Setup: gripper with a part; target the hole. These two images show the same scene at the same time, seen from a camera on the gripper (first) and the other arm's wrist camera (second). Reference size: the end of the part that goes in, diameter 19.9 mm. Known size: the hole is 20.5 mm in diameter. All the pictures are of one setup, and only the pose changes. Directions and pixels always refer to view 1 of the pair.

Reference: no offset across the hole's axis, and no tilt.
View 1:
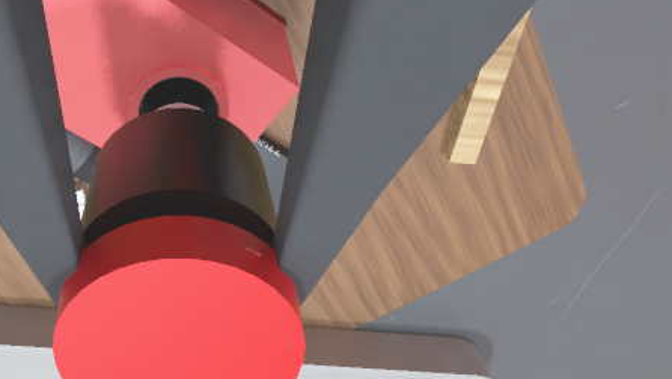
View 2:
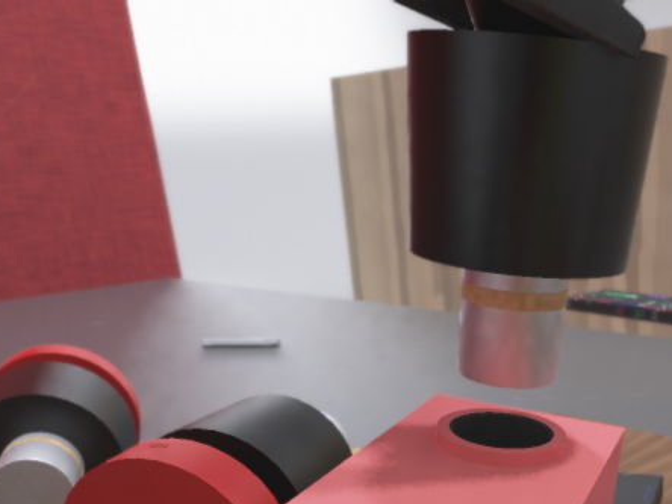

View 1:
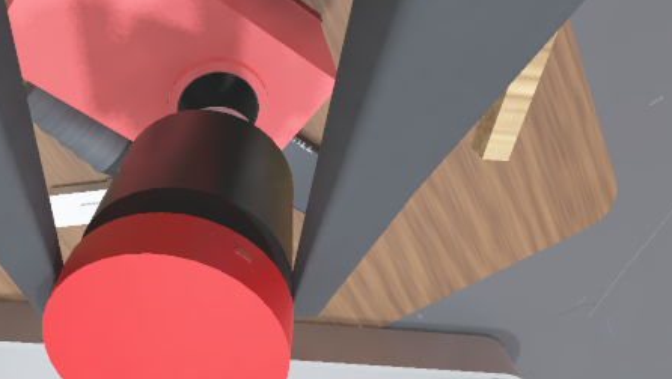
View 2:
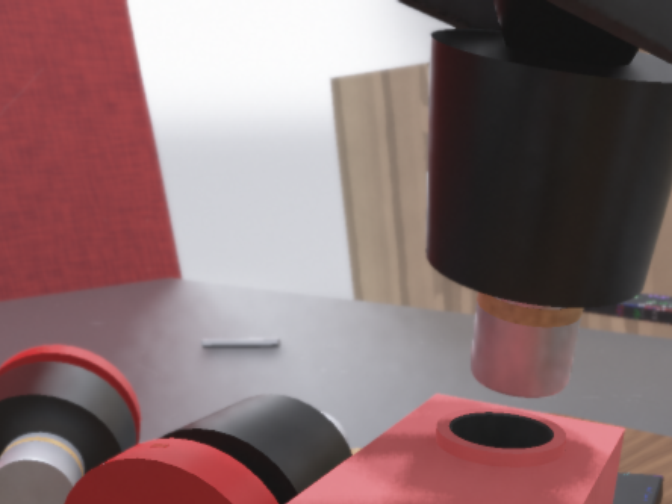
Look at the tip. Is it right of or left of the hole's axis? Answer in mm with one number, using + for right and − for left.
-0.4

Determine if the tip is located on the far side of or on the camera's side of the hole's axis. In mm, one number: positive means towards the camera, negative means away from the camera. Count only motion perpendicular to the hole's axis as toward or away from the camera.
-2.5
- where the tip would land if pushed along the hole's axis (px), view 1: [217, 118]

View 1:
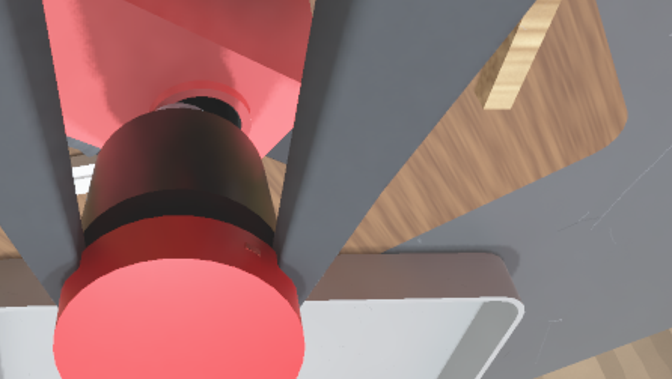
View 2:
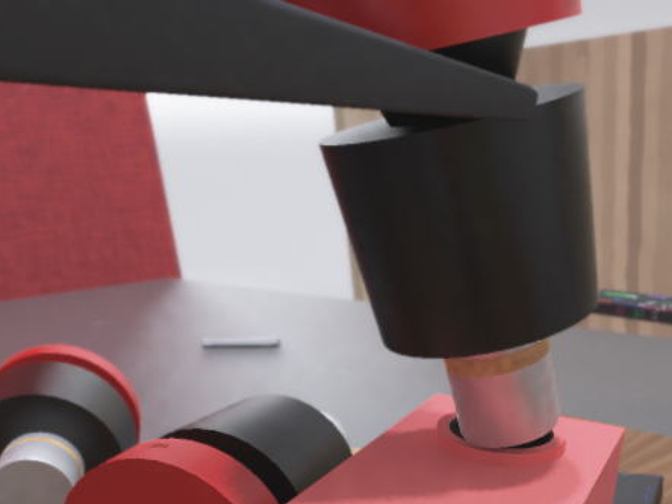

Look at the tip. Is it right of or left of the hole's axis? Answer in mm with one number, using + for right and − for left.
-5.3

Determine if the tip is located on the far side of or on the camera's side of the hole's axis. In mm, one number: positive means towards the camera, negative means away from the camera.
-0.1
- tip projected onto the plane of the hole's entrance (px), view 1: [178, 128]

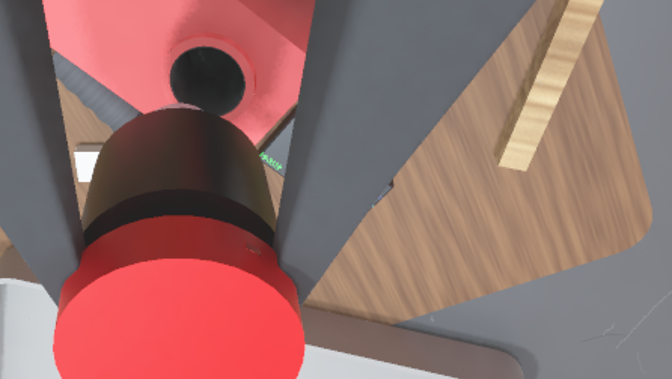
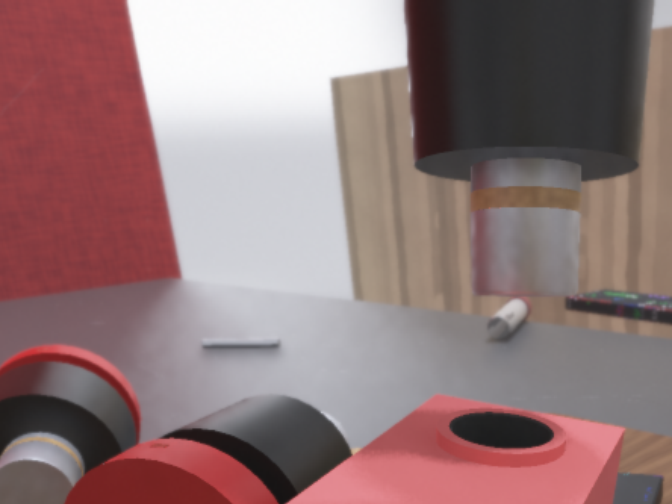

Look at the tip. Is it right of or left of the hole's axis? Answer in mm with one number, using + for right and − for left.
-1.3

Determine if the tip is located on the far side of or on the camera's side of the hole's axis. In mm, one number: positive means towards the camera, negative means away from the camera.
-1.9
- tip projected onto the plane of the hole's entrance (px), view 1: [200, 86]

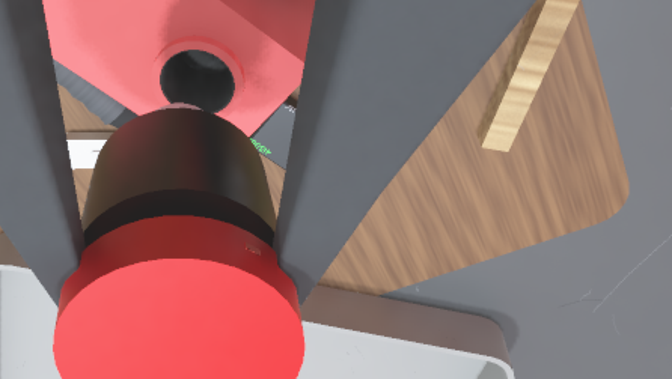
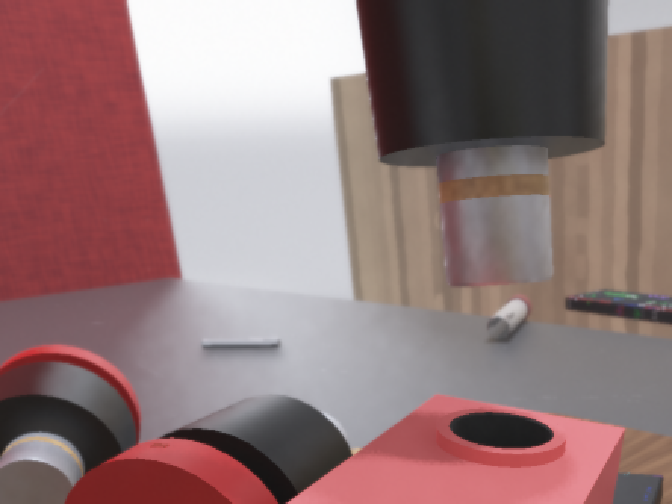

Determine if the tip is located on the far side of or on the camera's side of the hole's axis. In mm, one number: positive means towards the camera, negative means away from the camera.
2.9
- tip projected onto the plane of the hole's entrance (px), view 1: [197, 75]

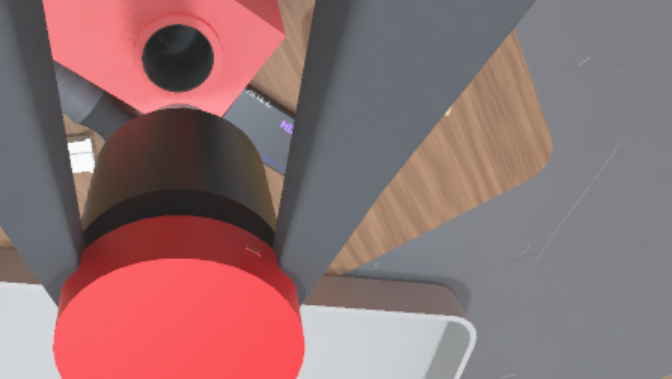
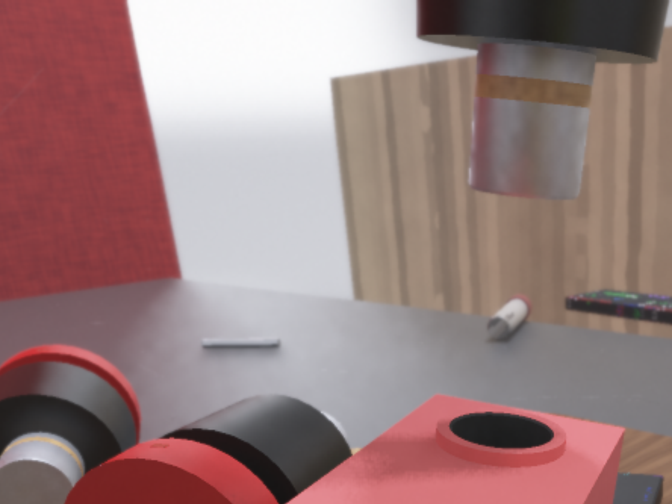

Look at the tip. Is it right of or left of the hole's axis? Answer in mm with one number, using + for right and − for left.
0.3

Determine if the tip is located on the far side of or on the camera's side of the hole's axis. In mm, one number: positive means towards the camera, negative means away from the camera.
0.0
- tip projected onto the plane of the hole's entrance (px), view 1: [178, 59]
